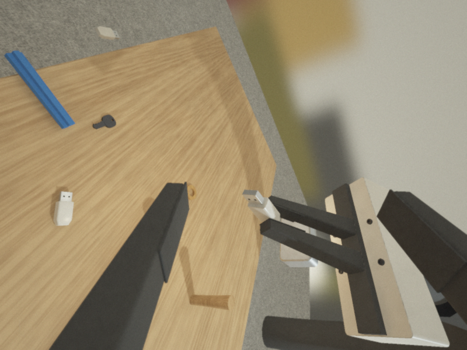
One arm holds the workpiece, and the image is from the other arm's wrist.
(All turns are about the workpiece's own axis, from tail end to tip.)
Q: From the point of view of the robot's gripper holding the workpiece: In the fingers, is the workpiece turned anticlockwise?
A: Yes
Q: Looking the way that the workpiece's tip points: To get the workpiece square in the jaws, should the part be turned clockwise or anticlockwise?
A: Clockwise
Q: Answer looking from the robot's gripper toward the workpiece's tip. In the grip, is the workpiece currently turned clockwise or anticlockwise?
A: Anticlockwise
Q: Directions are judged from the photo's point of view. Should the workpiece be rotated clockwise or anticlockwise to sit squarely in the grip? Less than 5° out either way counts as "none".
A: Anticlockwise
